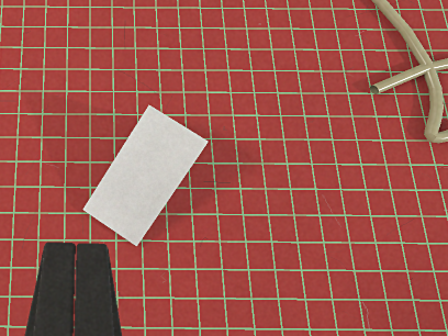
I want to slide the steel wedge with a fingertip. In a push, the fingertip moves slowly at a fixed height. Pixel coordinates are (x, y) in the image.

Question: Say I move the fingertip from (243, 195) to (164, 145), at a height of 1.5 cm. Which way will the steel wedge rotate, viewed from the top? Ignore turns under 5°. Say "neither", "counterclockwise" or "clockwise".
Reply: counterclockwise
